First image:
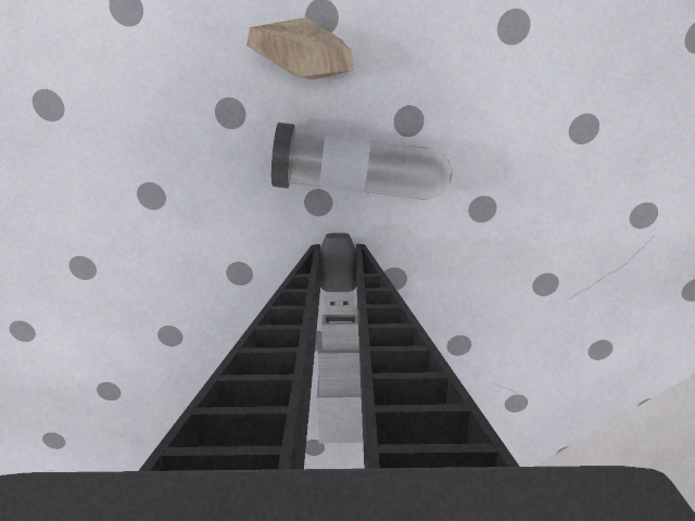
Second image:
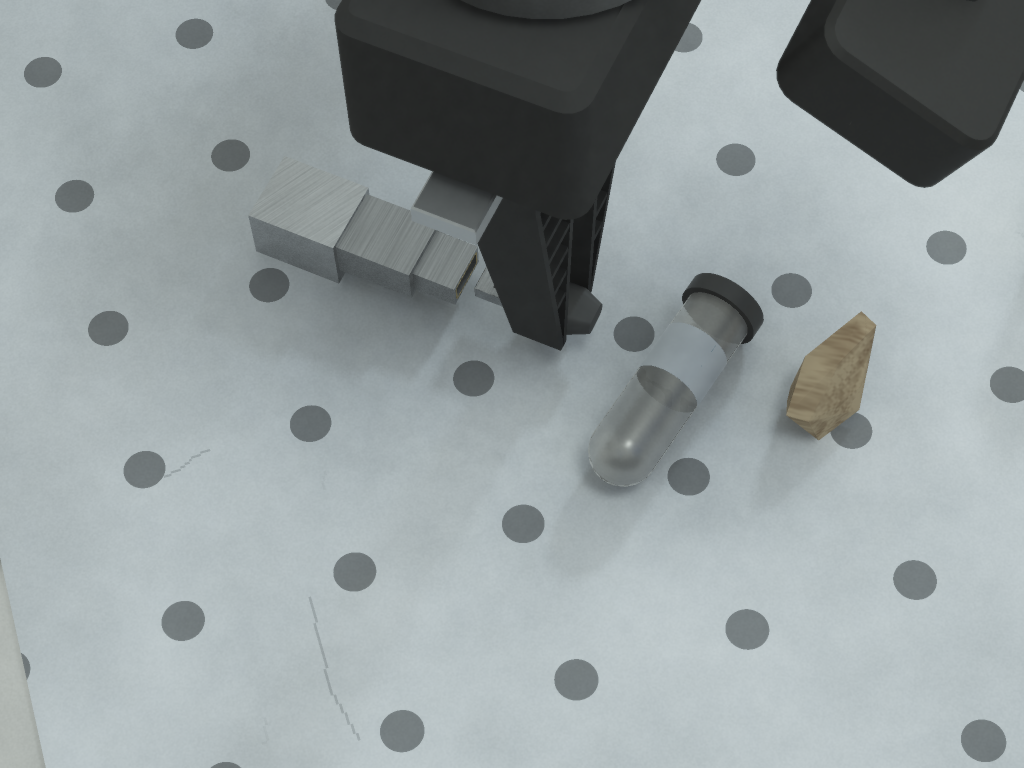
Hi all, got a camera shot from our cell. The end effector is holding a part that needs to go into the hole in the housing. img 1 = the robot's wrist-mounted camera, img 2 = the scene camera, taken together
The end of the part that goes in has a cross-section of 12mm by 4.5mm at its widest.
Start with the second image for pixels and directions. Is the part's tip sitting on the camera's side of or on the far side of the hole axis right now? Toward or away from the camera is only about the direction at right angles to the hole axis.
Camera's side
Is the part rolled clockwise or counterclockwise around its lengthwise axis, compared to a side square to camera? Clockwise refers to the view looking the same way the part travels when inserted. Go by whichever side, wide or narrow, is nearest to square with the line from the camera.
Clockwise
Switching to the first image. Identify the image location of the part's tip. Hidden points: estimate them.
[339, 312]
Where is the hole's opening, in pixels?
[340, 319]
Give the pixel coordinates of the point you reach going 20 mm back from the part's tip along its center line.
[338, 269]
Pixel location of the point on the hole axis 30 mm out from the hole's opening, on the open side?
[338, 255]
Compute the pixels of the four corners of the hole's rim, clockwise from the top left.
[325, 316], [354, 316], [355, 322], [325, 322]
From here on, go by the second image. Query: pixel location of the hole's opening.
[466, 275]
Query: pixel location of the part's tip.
[483, 275]
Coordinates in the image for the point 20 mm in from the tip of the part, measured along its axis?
[547, 300]
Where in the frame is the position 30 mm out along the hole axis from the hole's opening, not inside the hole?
[562, 312]
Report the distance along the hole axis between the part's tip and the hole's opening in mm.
5.3 mm
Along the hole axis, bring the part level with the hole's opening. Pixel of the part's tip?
[466, 269]
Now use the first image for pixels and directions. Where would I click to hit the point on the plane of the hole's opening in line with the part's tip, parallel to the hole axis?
[339, 323]
